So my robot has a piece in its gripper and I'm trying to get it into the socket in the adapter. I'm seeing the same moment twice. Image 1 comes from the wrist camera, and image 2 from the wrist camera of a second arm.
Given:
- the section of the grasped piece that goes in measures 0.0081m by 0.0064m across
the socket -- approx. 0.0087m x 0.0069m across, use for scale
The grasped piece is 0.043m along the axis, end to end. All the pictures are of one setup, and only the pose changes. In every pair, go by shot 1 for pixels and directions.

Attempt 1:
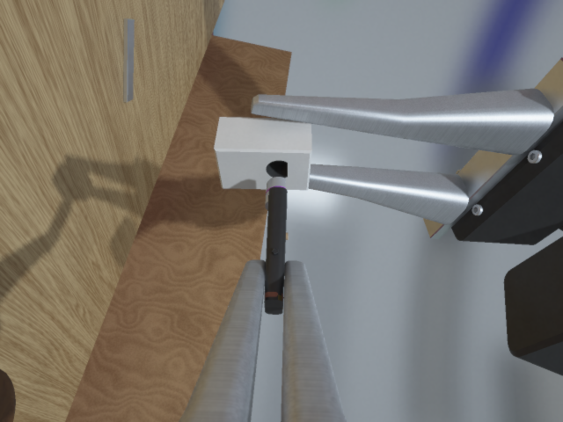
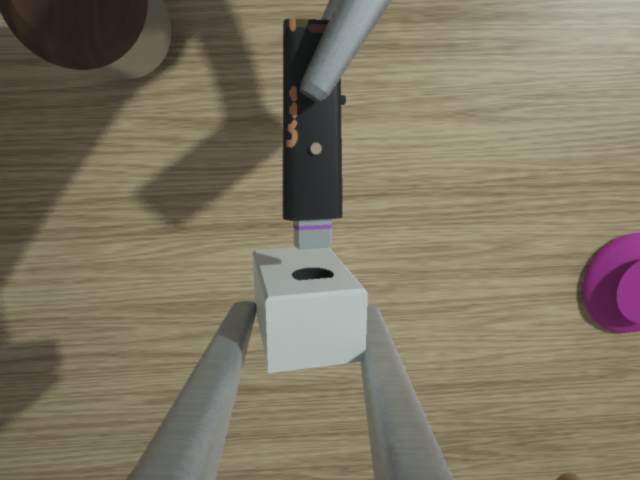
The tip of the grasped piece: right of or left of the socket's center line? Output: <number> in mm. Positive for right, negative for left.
0.0
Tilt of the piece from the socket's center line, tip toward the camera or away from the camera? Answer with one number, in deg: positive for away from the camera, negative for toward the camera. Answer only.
0
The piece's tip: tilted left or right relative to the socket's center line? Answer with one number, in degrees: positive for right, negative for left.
0
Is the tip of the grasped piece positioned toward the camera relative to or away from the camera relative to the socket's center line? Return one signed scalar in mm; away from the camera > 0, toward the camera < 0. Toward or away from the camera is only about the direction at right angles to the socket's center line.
0.0

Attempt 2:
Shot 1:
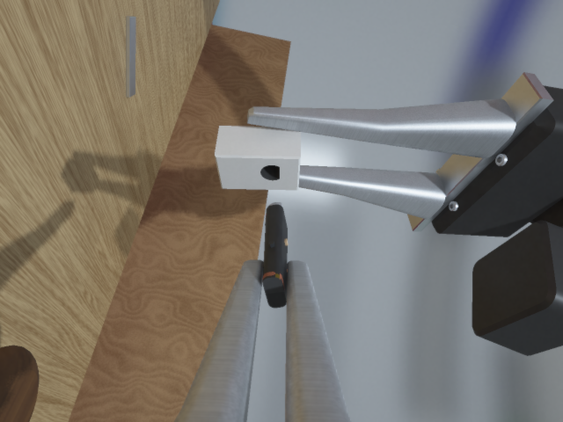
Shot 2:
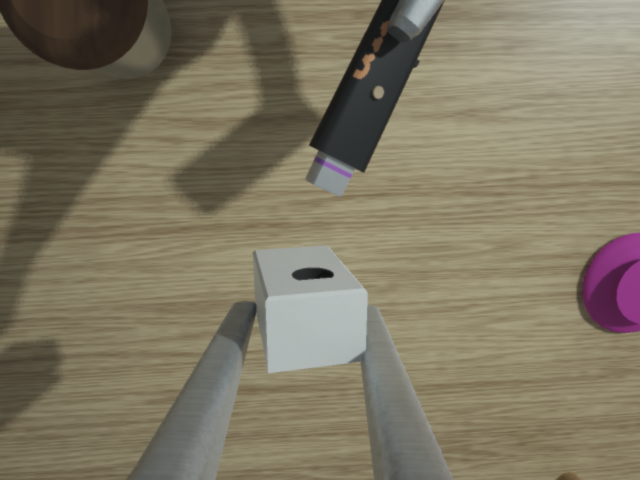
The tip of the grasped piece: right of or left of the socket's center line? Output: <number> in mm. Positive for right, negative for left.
2.6
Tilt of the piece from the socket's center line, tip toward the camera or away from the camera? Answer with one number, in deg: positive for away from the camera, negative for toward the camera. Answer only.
26
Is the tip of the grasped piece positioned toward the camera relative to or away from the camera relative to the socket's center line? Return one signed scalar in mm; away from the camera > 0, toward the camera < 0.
-1.7

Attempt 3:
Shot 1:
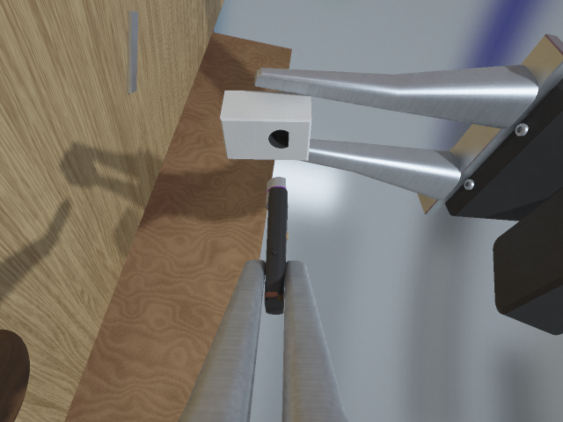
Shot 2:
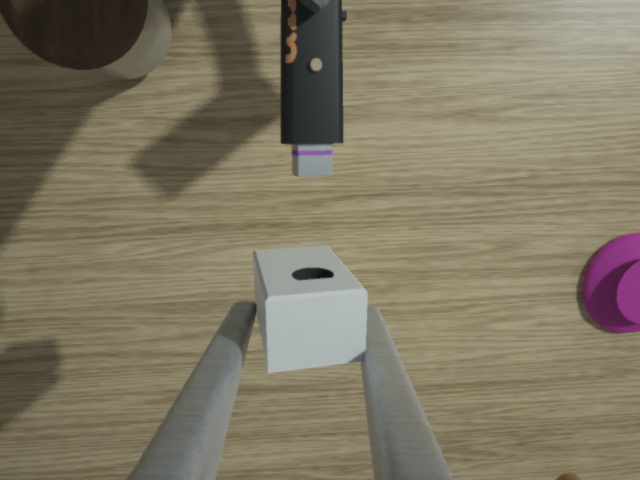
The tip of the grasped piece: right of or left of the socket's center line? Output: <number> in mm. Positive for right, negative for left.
0.0
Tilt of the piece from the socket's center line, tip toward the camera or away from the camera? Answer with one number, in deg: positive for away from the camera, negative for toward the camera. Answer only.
0
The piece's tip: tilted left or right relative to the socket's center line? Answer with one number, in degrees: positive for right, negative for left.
0
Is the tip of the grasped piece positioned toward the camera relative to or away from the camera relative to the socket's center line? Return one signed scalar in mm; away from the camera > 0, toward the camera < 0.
0.0

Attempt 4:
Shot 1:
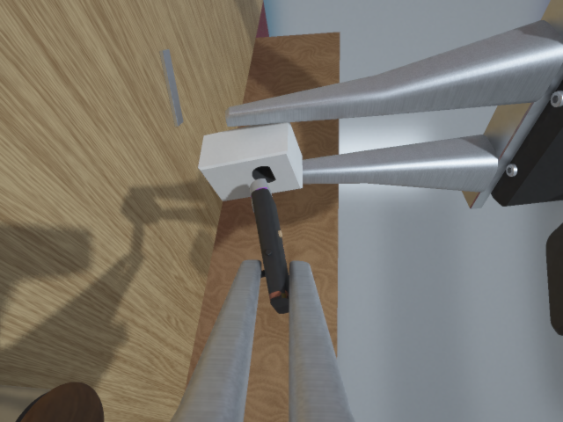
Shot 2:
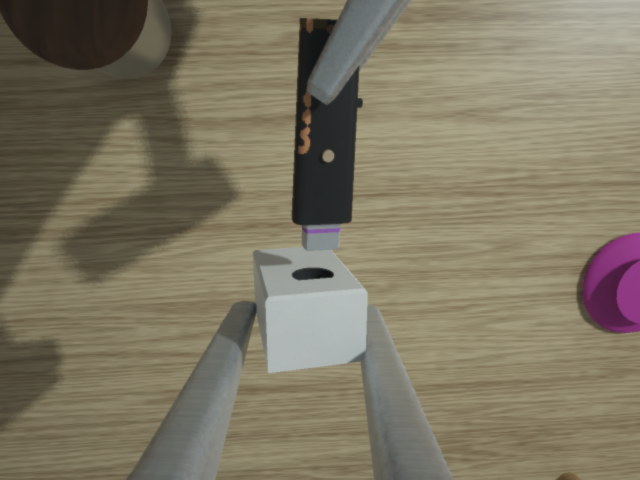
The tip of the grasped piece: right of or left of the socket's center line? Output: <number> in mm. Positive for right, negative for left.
-1.0
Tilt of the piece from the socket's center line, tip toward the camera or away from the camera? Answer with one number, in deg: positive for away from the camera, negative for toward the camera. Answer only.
4
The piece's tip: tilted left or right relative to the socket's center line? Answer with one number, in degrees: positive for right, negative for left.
-10
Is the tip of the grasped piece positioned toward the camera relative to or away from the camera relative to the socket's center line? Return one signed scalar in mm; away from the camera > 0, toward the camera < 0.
-1.5

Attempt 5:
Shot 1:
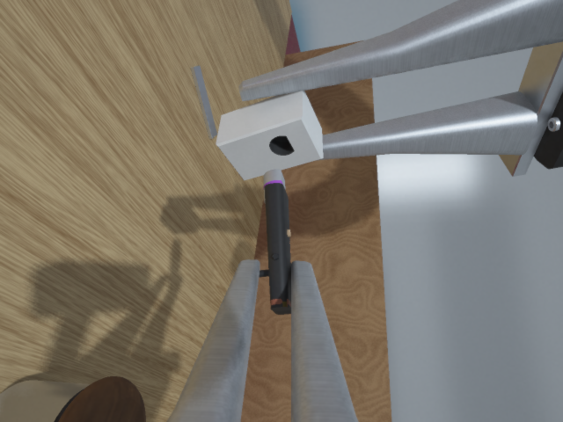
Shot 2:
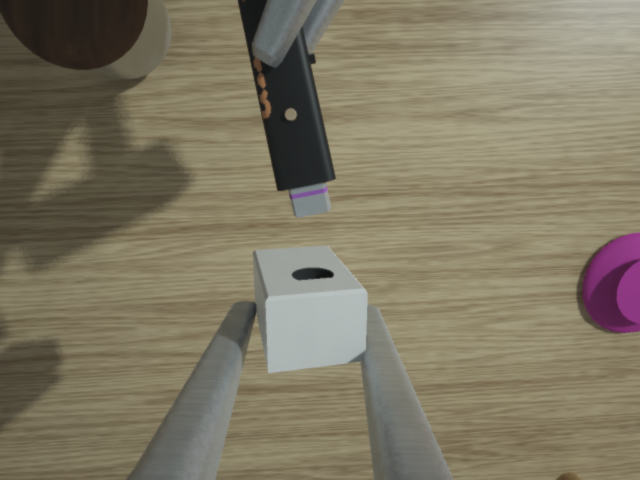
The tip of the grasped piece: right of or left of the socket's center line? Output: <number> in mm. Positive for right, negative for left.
-1.8
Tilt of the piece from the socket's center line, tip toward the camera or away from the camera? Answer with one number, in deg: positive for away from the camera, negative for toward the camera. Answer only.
-11
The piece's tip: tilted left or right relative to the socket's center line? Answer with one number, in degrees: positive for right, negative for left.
-5
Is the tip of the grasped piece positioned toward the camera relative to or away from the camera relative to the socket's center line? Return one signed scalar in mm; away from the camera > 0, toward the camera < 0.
0.4

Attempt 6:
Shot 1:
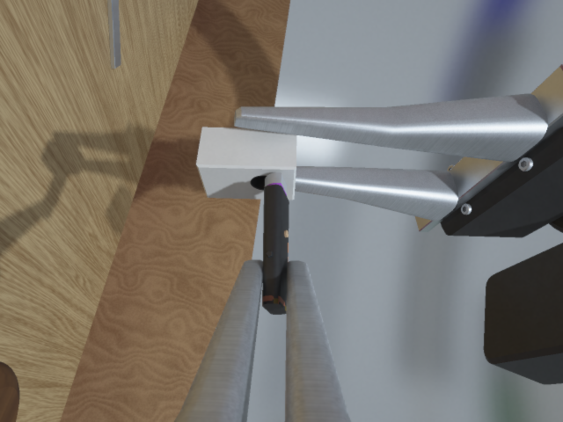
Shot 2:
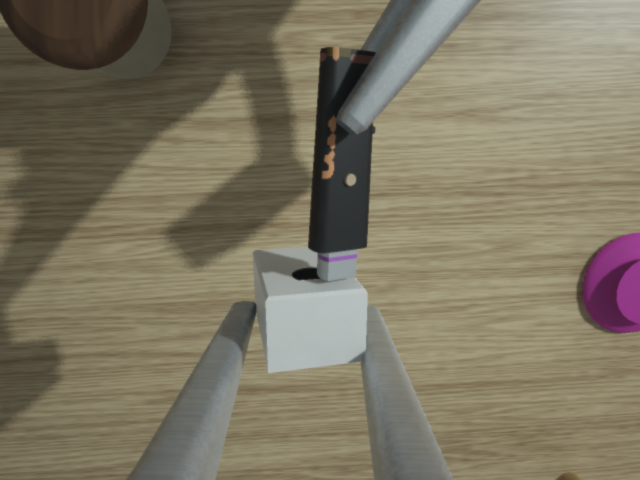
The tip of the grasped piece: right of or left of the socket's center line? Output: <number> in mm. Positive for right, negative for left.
4.4
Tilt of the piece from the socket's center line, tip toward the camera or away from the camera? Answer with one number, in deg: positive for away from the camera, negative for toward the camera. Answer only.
2
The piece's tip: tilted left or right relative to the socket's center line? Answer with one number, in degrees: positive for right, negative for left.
-1
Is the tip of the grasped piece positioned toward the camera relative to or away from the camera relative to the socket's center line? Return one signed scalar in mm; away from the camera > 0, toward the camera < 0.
-4.2
